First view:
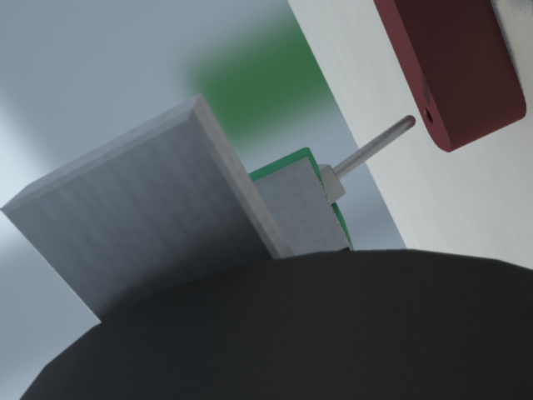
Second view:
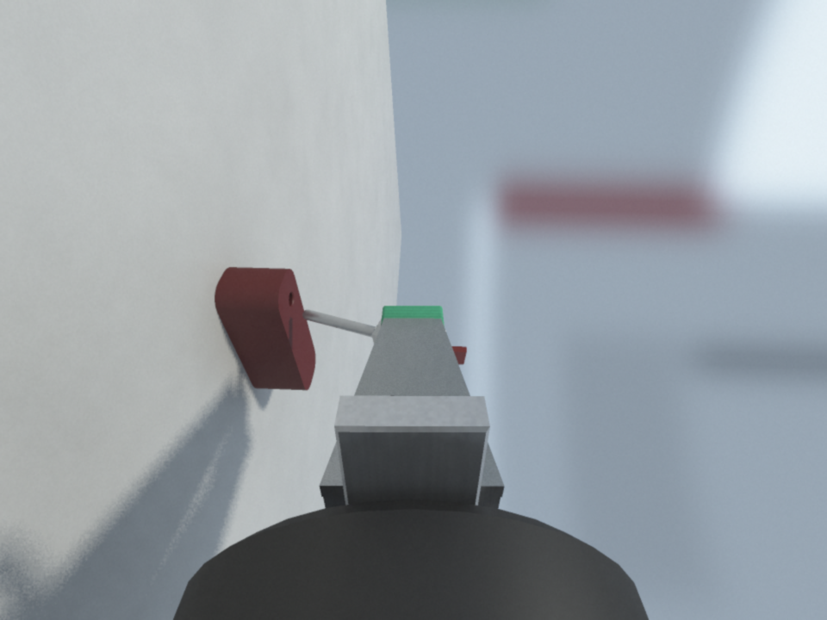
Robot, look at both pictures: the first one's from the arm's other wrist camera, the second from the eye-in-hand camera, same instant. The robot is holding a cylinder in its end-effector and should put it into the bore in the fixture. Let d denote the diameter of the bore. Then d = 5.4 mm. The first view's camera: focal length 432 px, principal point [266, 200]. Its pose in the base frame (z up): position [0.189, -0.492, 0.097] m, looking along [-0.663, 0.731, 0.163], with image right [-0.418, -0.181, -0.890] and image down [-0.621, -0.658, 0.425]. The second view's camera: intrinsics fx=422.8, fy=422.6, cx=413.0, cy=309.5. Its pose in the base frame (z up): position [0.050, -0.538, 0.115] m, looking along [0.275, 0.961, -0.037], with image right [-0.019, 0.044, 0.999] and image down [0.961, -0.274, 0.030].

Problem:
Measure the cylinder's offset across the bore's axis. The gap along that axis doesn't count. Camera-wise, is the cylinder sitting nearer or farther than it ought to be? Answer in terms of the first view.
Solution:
nearer
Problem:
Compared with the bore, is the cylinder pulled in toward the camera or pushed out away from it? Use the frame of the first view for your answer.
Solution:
Pulled in
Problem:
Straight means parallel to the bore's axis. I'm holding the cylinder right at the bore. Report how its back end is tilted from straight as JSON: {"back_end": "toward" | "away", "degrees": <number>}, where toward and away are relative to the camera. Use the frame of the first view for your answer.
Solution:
{"back_end": "toward", "degrees": 19}
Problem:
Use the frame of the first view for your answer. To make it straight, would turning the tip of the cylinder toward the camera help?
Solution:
Yes
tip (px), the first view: [413, 118]
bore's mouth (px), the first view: [428, 115]
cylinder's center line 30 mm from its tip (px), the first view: [338, 172]
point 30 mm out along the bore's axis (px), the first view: [342, 157]
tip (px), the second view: [303, 313]
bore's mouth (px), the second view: [291, 299]
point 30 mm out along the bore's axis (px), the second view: [368, 301]
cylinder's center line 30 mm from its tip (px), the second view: [372, 331]
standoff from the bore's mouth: 5.4 mm
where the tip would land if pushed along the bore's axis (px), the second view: [289, 313]
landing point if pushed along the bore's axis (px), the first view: [430, 110]
